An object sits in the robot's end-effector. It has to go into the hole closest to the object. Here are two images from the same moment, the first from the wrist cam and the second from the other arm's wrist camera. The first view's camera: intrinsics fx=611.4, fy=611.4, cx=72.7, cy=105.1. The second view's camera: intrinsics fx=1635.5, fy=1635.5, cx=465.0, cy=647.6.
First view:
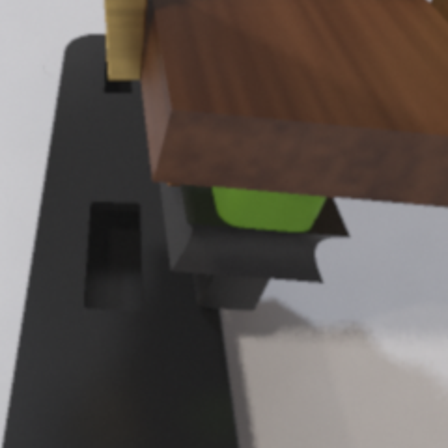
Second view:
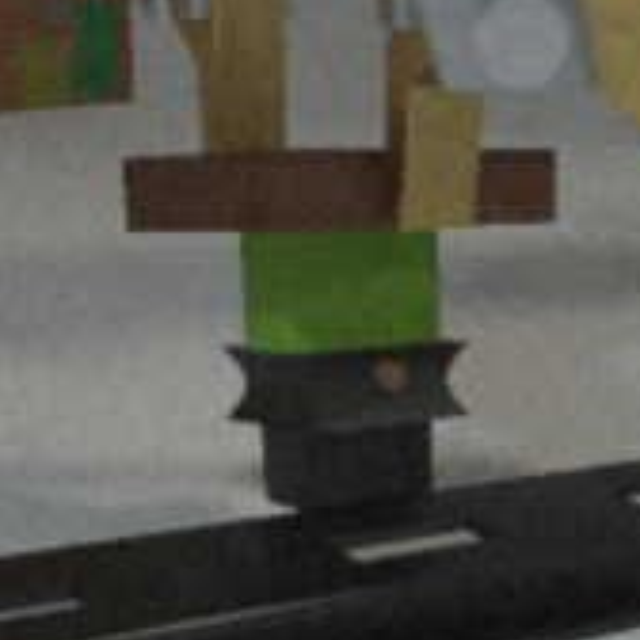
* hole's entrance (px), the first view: (114, 251)
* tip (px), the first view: (213, 252)
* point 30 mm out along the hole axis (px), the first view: (115, 152)
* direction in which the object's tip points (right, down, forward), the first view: [-0.10, 0.78, 0.61]
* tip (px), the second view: (350, 496)
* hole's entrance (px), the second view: (415, 536)
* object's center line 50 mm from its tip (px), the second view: (339, 218)
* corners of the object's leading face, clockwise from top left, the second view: (267, 502), (395, 483), (431, 490), (301, 511)
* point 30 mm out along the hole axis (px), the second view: (423, 368)
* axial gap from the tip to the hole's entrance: 1 mm
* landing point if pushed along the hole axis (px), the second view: (350, 502)
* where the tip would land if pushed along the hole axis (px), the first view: (213, 255)
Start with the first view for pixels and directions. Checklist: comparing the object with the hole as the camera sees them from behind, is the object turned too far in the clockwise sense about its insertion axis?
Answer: No
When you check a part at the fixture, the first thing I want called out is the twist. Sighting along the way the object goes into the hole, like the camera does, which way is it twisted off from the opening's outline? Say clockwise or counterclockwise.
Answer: counterclockwise
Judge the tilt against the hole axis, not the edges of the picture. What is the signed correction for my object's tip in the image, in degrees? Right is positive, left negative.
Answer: 8°
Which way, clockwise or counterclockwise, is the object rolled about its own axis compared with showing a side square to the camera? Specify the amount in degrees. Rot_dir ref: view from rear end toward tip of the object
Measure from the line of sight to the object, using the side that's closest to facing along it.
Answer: counterclockwise, 25 degrees
